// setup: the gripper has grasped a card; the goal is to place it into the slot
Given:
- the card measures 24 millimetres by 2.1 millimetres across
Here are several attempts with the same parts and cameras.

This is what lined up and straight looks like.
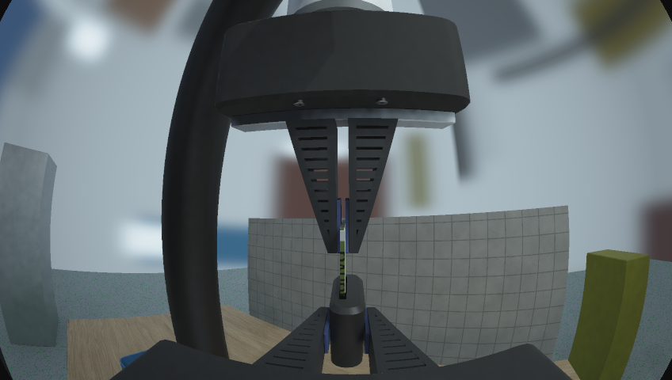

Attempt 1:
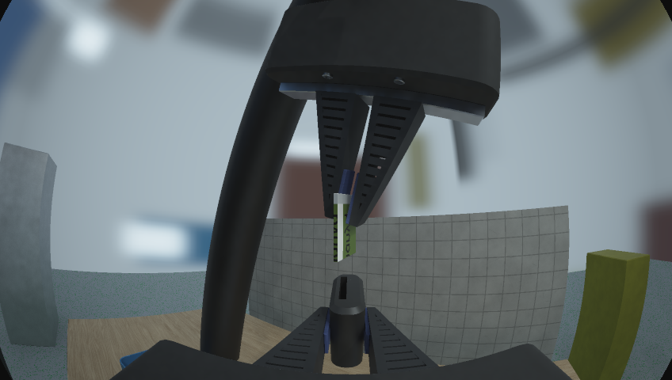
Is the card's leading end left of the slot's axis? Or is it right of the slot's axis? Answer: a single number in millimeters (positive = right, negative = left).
1

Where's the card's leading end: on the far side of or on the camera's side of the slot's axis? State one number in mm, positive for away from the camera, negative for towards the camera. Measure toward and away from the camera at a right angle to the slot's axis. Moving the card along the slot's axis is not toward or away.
4

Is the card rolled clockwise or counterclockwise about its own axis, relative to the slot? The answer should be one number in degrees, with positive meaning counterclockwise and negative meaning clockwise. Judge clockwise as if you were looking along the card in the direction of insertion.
-22

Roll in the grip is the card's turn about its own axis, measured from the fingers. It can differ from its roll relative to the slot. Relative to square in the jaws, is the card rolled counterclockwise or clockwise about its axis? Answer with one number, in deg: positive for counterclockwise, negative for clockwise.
-2

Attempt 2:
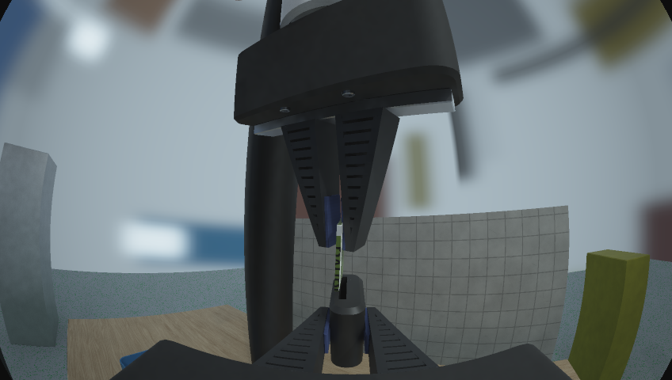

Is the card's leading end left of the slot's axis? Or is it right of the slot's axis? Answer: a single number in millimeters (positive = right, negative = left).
-2

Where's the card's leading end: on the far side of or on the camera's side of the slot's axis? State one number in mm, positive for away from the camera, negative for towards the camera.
1

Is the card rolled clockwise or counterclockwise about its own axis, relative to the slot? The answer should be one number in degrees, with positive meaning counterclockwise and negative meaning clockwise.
-3

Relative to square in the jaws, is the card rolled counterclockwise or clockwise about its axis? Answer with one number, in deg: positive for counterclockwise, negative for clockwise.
26

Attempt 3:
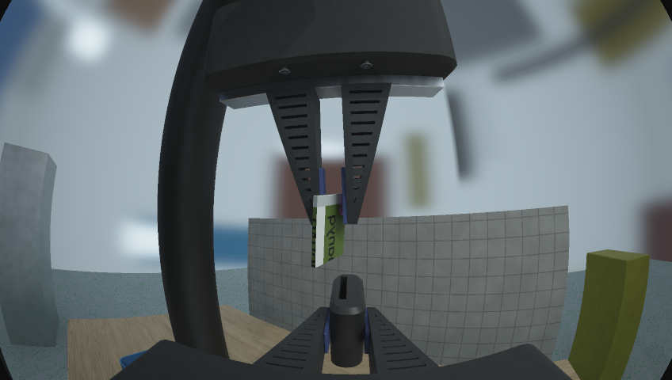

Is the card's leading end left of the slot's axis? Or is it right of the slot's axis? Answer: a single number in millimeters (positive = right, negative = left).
-7

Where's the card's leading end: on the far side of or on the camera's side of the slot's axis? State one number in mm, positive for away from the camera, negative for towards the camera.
-3

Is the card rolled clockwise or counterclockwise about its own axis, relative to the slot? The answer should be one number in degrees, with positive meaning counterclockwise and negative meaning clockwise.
-29

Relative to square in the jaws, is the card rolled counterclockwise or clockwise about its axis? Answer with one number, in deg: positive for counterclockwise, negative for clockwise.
-29

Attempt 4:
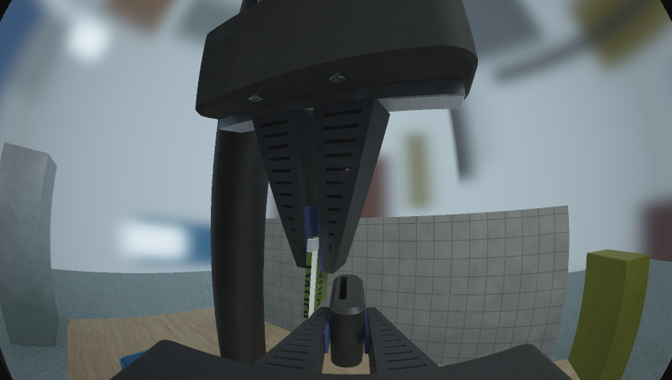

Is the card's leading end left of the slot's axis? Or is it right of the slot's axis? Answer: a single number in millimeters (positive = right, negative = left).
-13

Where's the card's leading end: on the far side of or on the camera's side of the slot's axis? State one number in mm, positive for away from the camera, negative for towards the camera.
-21

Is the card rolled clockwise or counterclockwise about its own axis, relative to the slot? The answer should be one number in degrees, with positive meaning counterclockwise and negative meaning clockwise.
-11

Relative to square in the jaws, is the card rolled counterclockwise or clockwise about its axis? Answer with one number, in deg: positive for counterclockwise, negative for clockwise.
11

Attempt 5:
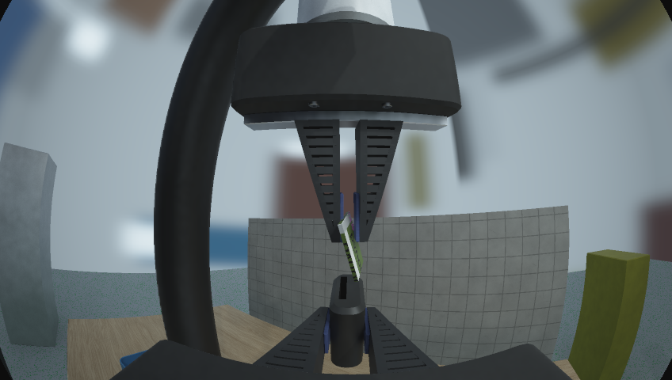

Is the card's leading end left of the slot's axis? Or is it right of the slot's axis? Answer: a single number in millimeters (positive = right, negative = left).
8

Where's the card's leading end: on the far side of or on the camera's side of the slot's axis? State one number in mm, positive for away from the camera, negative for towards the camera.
12

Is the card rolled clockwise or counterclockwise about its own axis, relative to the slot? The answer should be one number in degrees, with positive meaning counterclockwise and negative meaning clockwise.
-10

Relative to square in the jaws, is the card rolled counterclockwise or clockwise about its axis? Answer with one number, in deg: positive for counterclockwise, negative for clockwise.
-14

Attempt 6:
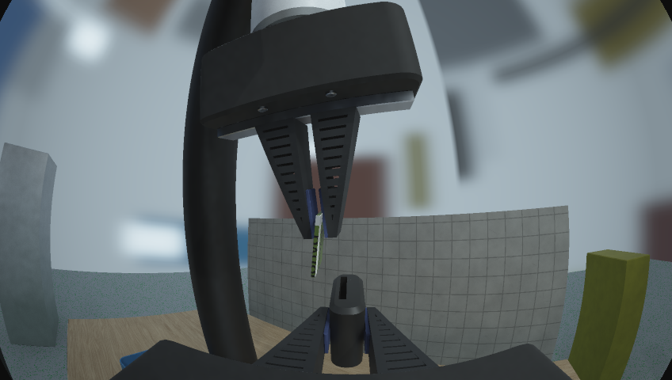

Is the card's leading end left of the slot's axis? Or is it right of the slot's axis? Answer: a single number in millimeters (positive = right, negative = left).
-14

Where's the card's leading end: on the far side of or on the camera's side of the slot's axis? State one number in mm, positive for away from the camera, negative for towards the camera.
11

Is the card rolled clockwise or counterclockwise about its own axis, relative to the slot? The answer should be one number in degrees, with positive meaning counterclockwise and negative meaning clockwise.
-1

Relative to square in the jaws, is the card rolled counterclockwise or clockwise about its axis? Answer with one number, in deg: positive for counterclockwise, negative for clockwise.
6
